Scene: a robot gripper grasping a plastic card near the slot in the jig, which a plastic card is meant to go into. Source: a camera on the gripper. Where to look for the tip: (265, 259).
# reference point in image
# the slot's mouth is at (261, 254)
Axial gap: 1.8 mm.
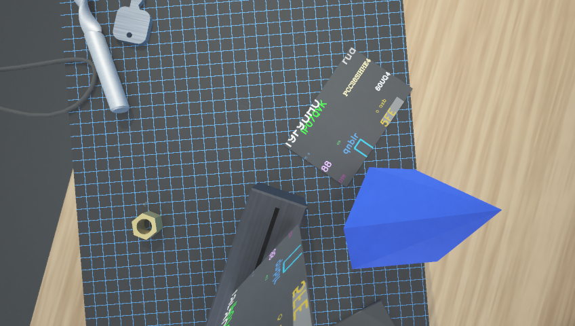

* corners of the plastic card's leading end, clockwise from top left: (296, 225), (297, 226), (235, 292), (234, 291)
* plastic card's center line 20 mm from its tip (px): (261, 280)
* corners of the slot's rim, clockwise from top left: (275, 207), (279, 208), (248, 302), (243, 301)
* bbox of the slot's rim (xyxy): [243, 207, 279, 302]
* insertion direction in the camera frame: [0.00, 0.00, 1.00]
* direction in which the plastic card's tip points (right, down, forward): [0.00, -0.08, 1.00]
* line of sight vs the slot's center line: 22°
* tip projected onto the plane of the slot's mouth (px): (265, 258)
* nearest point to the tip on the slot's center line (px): (261, 256)
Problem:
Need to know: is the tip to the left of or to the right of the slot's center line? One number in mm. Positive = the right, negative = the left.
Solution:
2.7
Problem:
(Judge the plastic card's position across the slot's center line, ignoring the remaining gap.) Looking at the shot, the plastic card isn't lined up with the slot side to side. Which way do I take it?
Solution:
Left
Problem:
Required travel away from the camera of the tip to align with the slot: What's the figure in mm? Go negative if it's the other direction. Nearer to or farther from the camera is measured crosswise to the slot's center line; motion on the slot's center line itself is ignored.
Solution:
-1.2
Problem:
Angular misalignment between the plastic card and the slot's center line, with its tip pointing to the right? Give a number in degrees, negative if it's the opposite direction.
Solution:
-1
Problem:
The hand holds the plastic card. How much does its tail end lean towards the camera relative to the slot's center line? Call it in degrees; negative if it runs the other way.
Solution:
-5
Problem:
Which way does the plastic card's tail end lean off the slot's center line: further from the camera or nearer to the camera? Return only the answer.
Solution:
further
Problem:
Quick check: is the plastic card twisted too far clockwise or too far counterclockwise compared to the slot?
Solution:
clockwise
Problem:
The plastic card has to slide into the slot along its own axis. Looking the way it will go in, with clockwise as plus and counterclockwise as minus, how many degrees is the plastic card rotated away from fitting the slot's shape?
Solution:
+24°
